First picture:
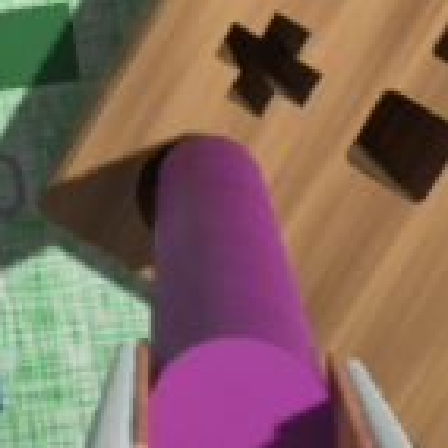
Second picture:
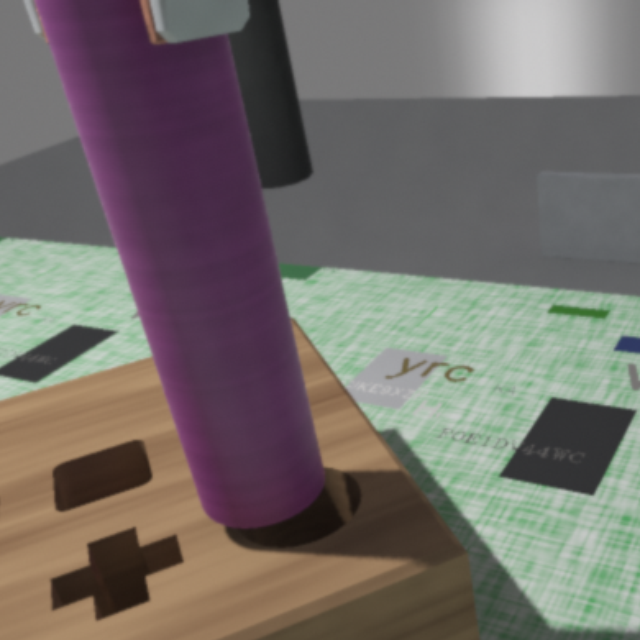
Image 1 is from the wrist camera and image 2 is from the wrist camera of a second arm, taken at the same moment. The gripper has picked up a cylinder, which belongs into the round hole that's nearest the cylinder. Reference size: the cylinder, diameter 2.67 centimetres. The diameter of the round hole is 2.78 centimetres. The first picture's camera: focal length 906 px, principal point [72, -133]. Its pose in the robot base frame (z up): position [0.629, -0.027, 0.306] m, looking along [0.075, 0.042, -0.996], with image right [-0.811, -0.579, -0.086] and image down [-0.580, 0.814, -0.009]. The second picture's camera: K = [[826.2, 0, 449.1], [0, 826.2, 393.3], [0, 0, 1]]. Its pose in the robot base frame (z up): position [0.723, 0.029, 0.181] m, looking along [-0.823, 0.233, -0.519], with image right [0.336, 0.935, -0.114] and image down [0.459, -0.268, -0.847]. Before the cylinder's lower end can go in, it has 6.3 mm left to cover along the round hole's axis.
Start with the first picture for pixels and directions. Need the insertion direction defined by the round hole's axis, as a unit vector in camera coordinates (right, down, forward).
[0.09, 0.01, 1.00]
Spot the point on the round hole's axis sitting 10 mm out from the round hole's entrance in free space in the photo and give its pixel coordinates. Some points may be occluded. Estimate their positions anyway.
[191, 209]
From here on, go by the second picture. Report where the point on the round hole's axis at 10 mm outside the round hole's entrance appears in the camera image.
[289, 468]
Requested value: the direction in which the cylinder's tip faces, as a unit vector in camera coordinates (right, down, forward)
[0.09, 0.84, 0.53]
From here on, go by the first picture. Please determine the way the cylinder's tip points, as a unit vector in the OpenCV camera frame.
[0.11, 0.01, 0.99]
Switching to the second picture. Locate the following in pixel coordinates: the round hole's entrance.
[299, 504]
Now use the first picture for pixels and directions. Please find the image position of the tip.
[210, 187]
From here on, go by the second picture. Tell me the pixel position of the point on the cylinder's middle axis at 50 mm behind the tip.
[205, 274]
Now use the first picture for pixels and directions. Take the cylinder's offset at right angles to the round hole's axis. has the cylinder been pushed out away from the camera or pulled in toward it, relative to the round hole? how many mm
pulled in toward the camera, 3 mm
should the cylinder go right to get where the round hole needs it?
no
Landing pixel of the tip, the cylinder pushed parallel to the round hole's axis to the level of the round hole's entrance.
[208, 179]
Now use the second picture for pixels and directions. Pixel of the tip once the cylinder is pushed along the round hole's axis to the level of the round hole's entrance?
[270, 509]
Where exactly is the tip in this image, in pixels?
[263, 486]
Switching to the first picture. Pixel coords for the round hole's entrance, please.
[189, 194]
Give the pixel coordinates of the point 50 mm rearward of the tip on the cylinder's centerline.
[221, 274]
